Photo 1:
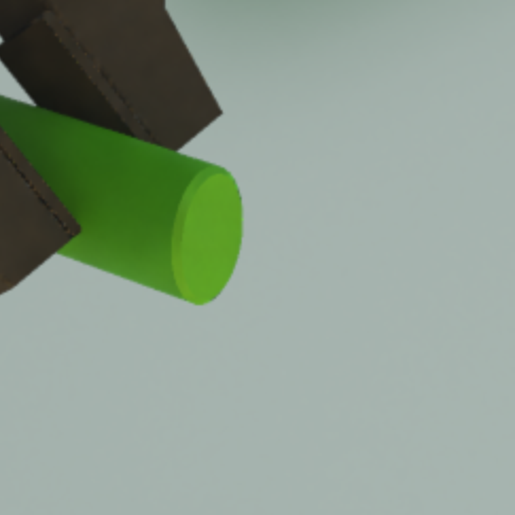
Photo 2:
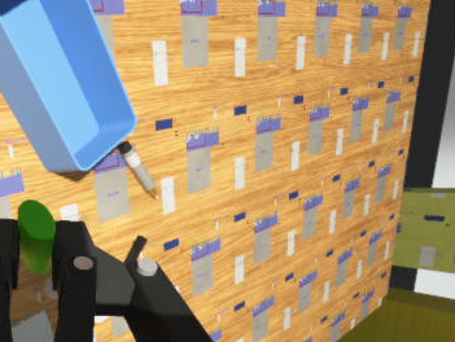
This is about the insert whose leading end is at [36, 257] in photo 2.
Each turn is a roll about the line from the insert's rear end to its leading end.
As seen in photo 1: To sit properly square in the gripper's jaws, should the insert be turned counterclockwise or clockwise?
Counterclockwise
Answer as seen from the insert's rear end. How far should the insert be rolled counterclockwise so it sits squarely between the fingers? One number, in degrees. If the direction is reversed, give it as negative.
-31
